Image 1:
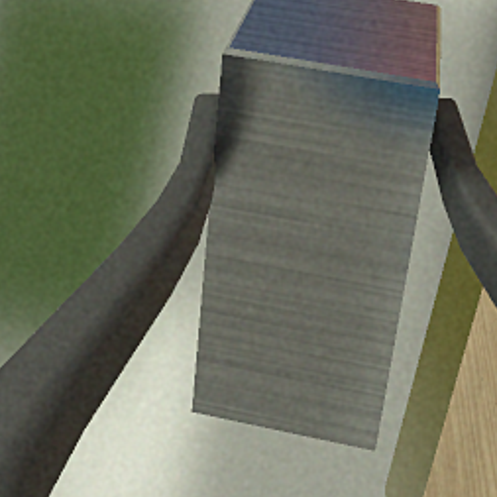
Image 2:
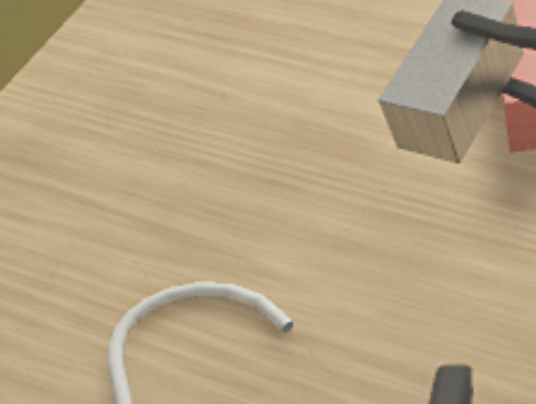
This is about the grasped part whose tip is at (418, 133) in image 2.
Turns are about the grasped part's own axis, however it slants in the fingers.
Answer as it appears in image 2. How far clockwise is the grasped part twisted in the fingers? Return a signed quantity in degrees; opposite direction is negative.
-8
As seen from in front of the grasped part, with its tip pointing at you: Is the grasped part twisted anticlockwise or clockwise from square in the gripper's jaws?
Anticlockwise
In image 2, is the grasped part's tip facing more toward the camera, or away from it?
Toward
